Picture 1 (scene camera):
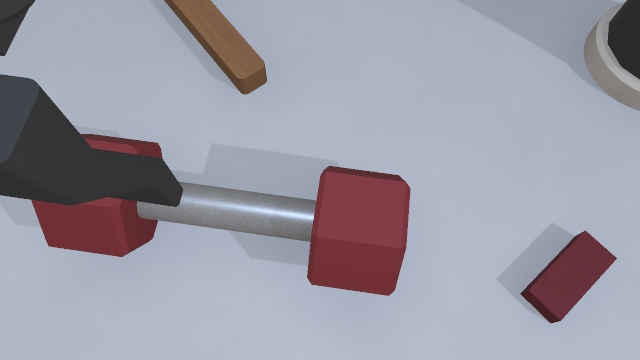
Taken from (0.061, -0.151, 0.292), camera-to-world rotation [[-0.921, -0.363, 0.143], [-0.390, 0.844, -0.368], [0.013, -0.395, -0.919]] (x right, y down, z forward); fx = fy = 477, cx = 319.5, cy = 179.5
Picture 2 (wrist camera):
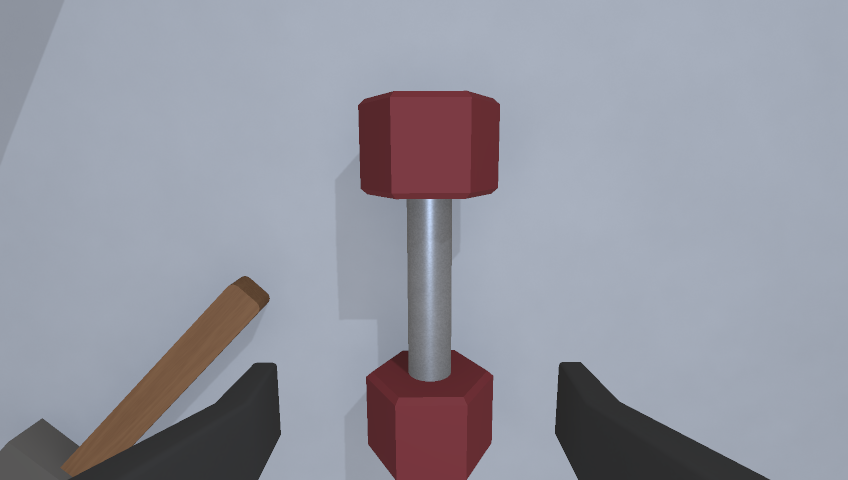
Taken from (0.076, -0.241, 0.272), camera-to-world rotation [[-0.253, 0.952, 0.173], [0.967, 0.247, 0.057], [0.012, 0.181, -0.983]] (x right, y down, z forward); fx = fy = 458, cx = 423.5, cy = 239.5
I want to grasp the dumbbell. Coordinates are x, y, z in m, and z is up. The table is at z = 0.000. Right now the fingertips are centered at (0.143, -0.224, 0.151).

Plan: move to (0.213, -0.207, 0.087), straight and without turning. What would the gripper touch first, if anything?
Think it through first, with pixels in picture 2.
Path of the gripper's tip: (418, 400) to (416, 472)
Height above the table: 0.151 m to 0.087 m
Nothing is in the way.
Answer: Nothing

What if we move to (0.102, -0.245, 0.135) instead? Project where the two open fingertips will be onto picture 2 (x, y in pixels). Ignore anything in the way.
(255, 237) and (518, 237)

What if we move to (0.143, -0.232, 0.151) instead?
(253, 394) and (532, 393)

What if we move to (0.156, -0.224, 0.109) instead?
(305, 372) and (514, 371)
